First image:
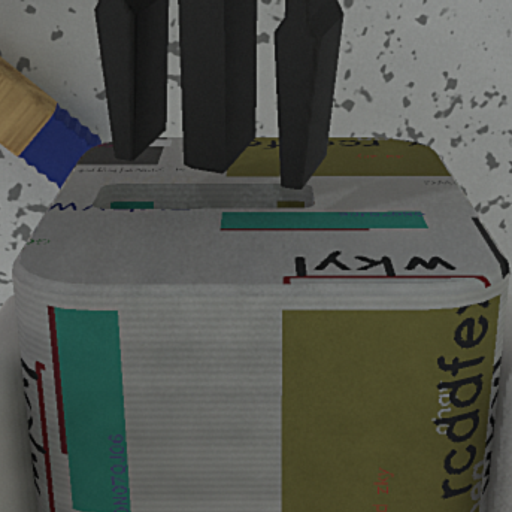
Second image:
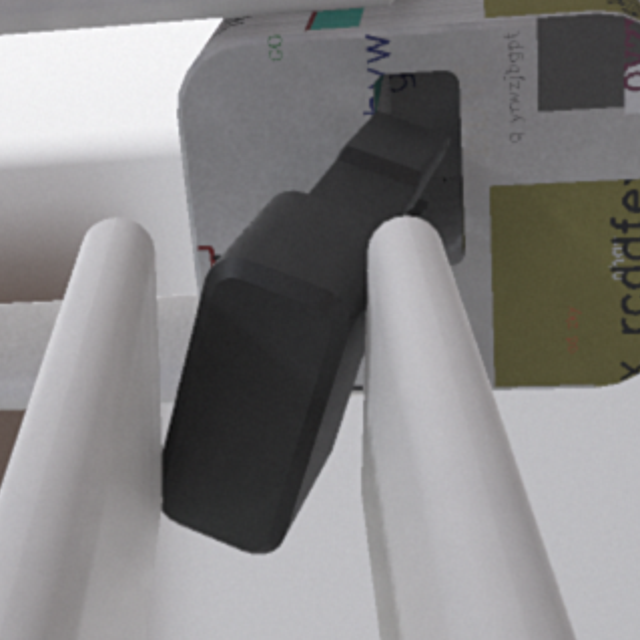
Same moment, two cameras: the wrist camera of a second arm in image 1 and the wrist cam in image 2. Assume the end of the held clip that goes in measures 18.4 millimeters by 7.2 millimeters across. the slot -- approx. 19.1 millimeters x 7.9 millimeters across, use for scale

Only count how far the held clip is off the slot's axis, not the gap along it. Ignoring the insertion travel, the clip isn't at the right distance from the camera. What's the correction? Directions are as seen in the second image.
Bring it closer to the camera.
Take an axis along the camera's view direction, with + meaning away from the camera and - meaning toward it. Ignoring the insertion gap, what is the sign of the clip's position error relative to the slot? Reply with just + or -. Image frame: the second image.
+
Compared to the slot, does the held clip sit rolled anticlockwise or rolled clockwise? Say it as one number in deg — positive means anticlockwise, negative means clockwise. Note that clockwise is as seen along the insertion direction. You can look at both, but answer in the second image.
-20
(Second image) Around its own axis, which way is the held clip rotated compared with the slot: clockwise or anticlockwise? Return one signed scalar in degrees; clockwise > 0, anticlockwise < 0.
20
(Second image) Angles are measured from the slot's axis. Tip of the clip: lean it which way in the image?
Left
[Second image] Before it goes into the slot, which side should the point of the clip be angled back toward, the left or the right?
It should be angled back toward the left.
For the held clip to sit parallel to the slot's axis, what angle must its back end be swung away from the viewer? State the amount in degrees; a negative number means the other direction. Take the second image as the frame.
-2
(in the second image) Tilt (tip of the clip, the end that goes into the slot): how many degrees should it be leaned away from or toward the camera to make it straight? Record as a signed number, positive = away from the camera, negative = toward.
2°
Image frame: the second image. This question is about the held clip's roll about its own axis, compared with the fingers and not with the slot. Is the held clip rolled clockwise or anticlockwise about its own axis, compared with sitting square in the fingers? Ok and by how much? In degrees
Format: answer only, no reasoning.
clockwise, 14°
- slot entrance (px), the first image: (205,195)
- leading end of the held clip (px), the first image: (220,156)
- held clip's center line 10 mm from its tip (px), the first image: (219,38)
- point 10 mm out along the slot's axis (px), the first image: (202,80)
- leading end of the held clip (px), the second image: (387,204)
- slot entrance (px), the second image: (419,172)
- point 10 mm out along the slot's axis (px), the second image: (417,208)
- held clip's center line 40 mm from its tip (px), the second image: (248,410)
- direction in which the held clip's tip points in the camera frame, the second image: [0.33, -0.43, 0.84]
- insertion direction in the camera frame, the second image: [0.15, -0.42, 0.89]
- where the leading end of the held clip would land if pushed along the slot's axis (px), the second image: (389,189)
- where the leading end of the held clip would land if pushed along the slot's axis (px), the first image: (221,205)
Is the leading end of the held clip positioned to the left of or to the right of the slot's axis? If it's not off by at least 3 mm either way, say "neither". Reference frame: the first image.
neither
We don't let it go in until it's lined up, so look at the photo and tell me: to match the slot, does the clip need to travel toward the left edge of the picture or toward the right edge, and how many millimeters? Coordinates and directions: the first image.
Toward the left edge, 1.4 mm
